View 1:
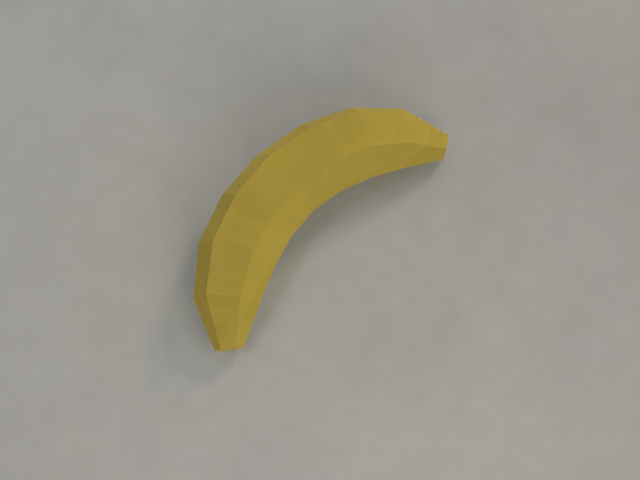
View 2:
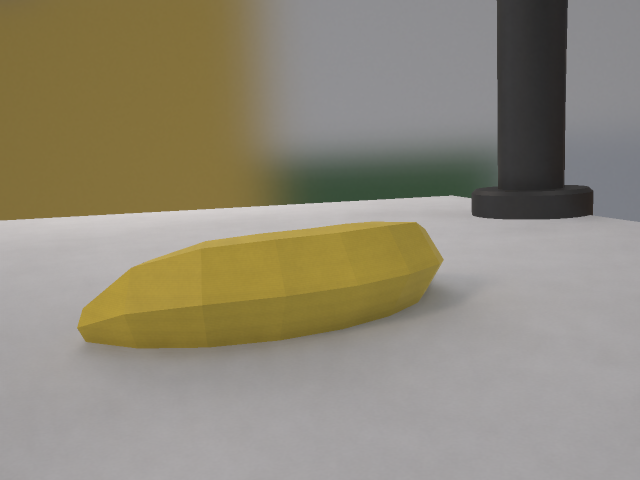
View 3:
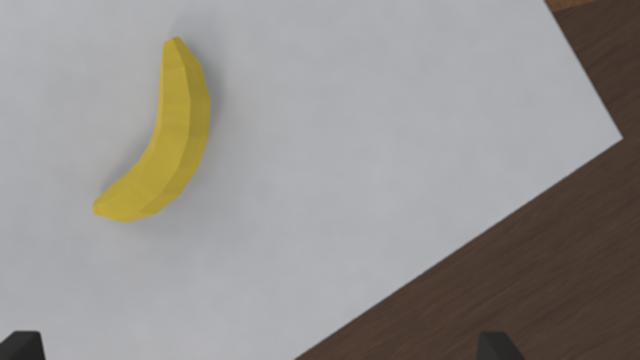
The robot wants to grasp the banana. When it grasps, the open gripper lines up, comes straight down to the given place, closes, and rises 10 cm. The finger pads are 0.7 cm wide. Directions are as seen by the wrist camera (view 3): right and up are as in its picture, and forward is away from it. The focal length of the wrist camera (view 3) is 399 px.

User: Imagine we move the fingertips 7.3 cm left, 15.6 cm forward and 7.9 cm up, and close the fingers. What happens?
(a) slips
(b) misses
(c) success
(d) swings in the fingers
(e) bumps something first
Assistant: c

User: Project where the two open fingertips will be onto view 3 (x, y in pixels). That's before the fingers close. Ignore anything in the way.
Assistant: (99, 121) and (268, 123)

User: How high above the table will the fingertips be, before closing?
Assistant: 1.2 cm
